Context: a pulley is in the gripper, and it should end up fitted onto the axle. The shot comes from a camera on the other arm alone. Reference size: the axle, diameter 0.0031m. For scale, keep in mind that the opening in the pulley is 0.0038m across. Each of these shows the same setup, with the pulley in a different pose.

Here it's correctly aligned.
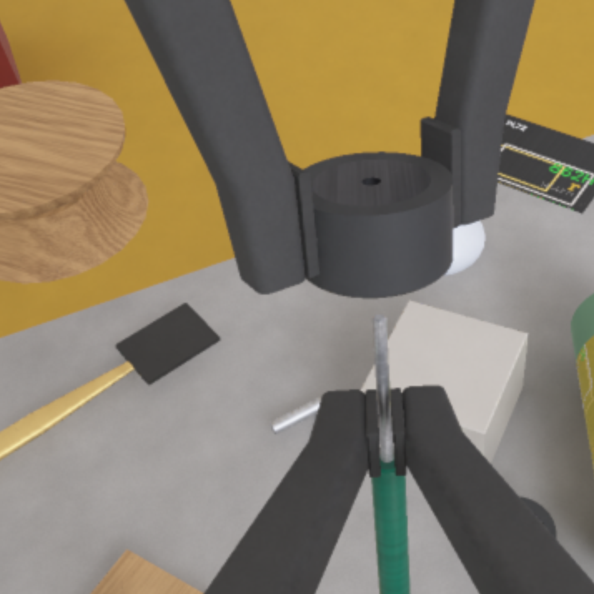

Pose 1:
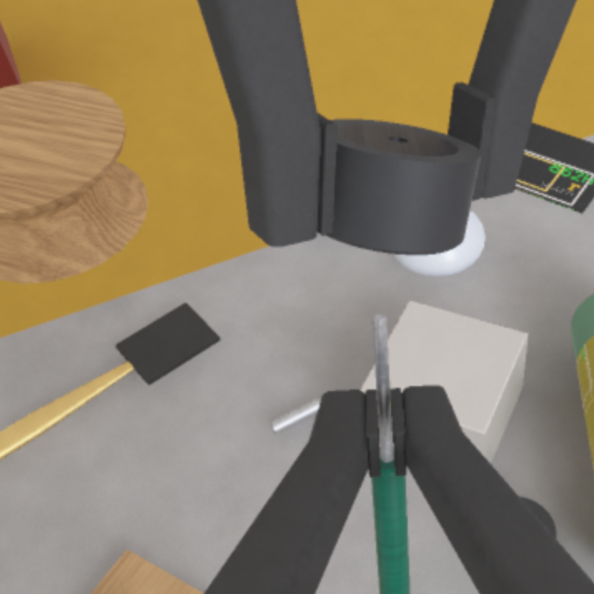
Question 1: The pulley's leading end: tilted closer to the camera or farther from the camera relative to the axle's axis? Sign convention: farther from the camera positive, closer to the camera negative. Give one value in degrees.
-8

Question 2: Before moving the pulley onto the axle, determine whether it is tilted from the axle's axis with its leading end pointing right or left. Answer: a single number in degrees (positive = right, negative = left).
-11

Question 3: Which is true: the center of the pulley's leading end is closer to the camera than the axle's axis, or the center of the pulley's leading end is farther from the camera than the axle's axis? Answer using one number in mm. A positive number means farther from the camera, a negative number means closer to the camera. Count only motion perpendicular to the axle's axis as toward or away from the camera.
-2.3

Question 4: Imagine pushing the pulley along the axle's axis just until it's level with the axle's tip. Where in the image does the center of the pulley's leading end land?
(389, 321)

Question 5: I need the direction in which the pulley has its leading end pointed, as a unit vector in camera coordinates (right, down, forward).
[-0.16, 0.88, 0.44]

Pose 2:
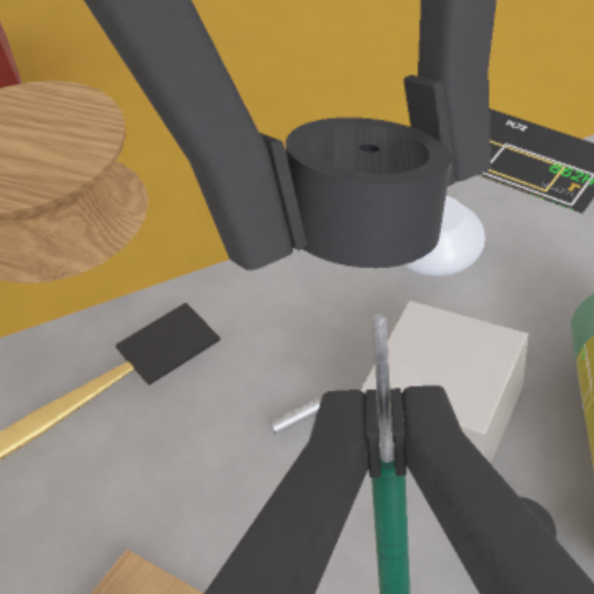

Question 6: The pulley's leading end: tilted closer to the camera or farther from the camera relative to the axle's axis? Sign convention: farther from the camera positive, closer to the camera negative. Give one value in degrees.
2

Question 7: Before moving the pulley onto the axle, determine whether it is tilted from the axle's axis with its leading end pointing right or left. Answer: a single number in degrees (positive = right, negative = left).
-8

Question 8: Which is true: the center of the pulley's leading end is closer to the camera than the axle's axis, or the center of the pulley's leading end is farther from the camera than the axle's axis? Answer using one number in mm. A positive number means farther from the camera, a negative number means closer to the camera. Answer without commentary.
0.8

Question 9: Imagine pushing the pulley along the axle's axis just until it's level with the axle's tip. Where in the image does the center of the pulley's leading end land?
(366, 315)

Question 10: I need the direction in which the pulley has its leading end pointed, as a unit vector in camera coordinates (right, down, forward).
[-0.11, 0.80, 0.59]

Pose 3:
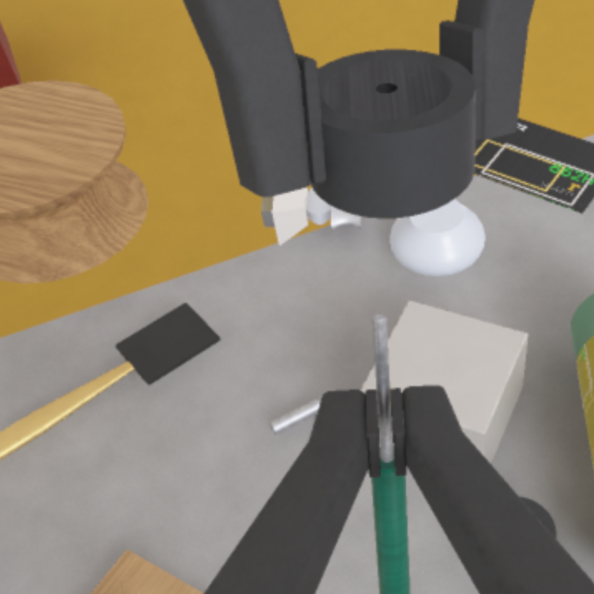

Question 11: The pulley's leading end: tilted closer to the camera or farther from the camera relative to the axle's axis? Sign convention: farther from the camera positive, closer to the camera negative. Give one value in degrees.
10

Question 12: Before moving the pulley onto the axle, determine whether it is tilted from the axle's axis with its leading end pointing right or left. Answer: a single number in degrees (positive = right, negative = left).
1

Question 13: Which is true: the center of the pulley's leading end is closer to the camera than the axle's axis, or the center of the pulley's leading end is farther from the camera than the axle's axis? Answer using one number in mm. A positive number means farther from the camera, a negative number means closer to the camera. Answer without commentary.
-1.0

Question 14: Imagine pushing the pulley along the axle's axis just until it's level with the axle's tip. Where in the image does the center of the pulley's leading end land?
(398, 318)

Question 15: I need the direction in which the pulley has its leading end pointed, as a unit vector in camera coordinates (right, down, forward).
[0.05, 0.71, 0.70]
